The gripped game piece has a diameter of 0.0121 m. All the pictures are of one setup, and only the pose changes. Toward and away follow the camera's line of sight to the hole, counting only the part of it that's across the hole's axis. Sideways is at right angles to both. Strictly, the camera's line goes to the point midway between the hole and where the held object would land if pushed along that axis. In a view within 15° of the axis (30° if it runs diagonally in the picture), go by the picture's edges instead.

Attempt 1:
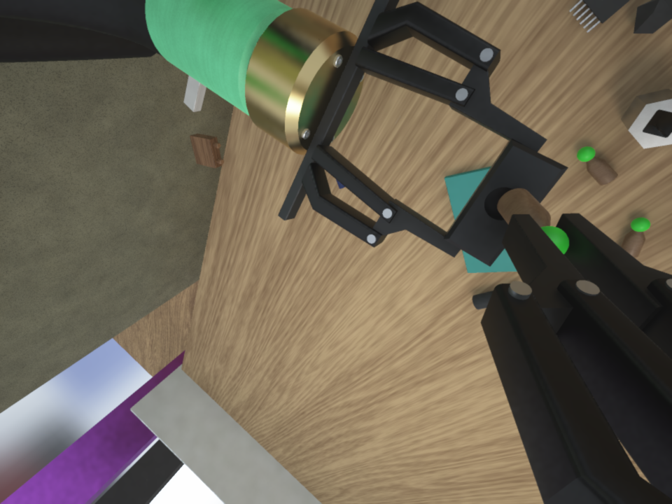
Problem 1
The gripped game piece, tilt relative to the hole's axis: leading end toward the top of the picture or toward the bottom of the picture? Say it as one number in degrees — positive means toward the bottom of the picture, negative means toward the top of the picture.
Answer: -23

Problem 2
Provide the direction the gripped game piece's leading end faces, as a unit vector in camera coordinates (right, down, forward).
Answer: [0.01, -0.63, 0.78]

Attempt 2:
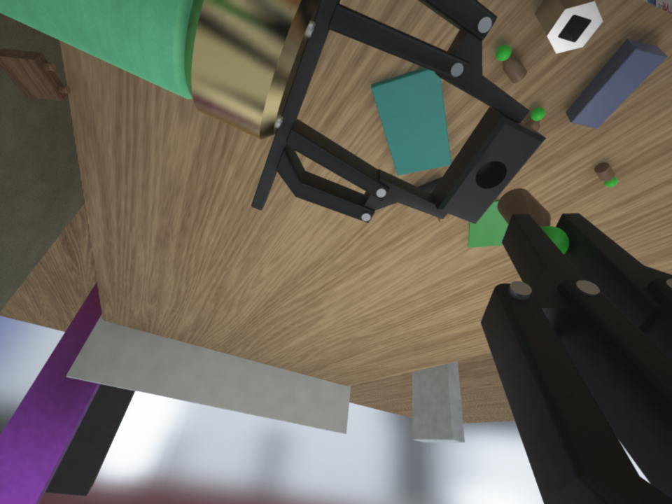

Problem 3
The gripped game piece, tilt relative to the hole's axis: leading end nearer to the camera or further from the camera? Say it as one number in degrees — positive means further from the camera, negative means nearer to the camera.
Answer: 0

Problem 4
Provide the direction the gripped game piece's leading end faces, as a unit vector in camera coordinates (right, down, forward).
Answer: [0.01, -0.63, 0.78]

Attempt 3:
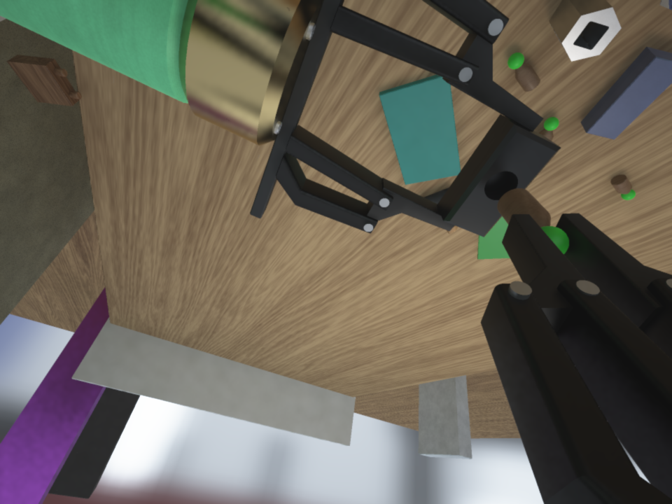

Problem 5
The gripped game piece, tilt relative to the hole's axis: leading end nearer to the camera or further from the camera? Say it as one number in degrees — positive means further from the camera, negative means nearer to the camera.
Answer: -2

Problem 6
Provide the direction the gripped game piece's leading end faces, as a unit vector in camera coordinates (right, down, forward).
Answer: [0.01, -0.63, 0.78]

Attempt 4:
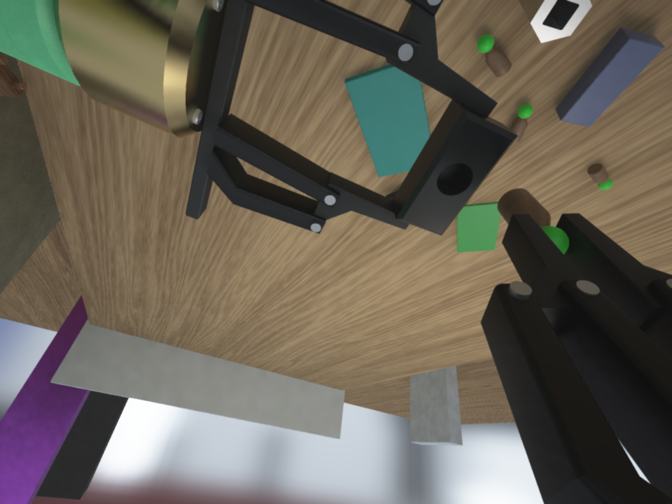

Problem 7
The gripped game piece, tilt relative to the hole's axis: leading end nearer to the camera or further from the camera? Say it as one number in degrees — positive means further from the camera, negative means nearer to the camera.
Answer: 0

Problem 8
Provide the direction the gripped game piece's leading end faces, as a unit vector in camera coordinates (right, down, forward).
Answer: [0.01, -0.63, 0.78]

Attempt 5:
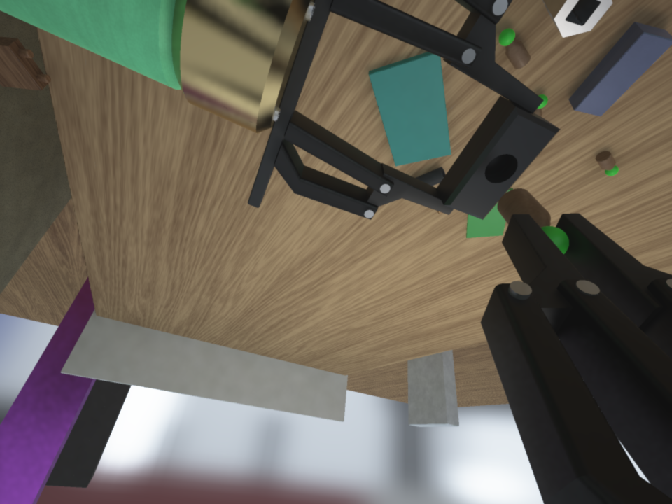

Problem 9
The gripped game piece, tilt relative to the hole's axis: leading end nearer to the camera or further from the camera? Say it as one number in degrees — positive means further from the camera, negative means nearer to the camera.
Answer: +2

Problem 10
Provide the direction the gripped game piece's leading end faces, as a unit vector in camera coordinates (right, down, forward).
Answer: [0.01, -0.63, 0.78]

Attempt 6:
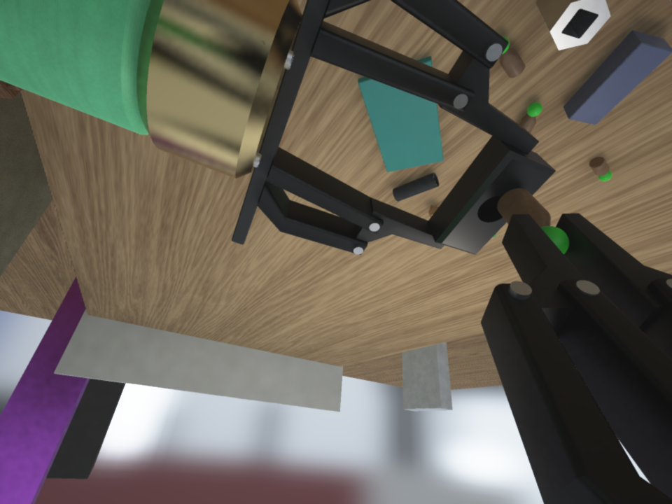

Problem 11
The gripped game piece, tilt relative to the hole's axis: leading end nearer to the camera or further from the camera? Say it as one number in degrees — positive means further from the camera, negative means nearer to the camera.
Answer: +5

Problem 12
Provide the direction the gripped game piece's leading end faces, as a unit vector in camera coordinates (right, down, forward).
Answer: [0.01, -0.63, 0.78]

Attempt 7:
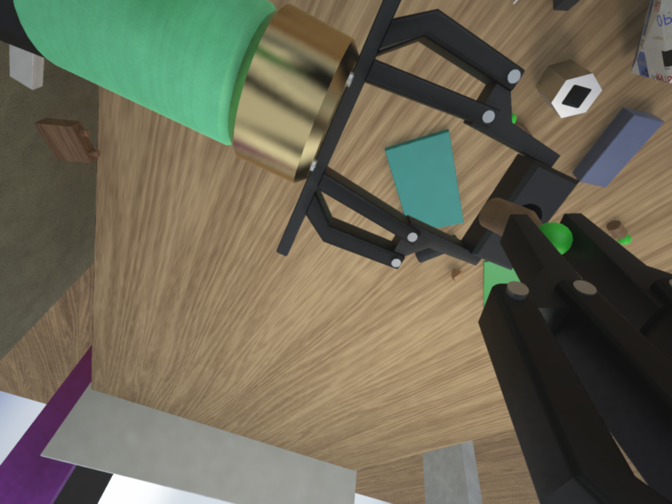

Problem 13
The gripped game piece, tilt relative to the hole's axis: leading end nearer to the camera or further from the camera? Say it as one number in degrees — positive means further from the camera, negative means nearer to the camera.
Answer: -17

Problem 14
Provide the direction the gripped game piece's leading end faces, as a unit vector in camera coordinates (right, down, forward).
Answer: [-0.33, -0.43, 0.84]

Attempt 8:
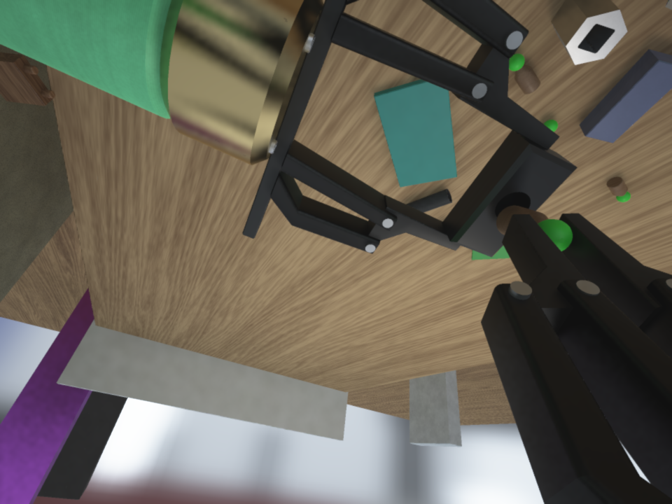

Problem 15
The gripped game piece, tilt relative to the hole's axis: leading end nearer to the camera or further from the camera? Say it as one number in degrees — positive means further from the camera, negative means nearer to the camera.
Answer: +18

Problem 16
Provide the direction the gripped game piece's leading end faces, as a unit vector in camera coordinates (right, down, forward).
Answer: [0.05, -0.28, 0.96]
